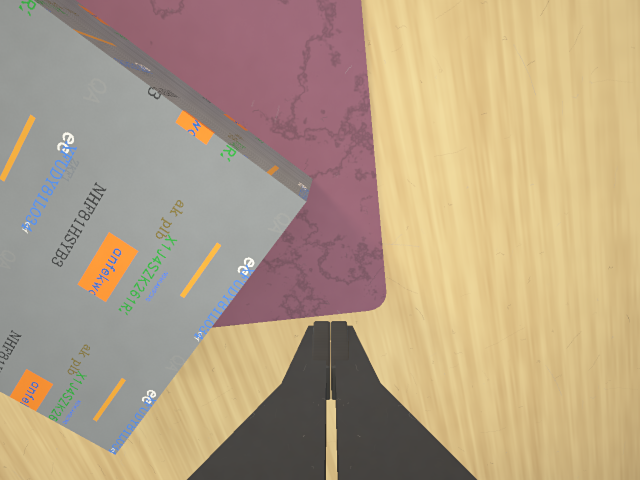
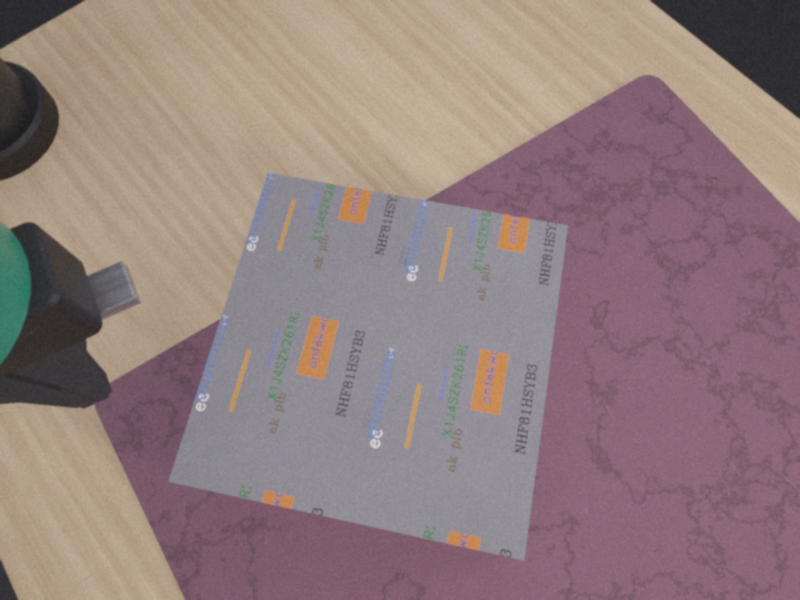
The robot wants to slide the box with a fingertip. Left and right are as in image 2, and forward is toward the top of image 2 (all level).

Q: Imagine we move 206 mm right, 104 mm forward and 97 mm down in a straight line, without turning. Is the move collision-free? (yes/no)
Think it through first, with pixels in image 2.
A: Path of the gripper's tip: (92, 391) to (502, 263)
Height above the table: 97 mm to 0 mm
After 73 mm, a finger hits the box at (239, 334).
Answer: no
